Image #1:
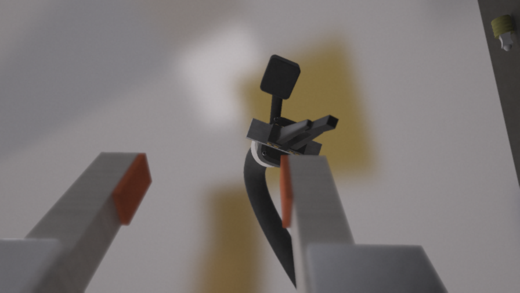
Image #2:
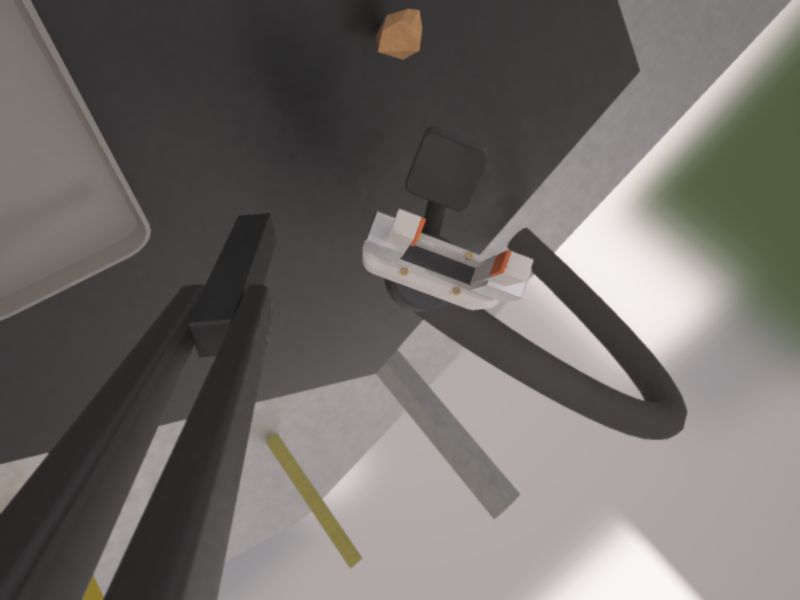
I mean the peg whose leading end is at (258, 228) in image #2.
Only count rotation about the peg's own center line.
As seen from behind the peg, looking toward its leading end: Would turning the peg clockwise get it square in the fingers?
Yes
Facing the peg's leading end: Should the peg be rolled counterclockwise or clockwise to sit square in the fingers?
Counterclockwise
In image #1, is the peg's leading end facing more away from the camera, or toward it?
Toward
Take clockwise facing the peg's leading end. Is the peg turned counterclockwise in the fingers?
No
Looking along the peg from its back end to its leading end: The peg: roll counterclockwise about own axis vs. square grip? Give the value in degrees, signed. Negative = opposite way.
4
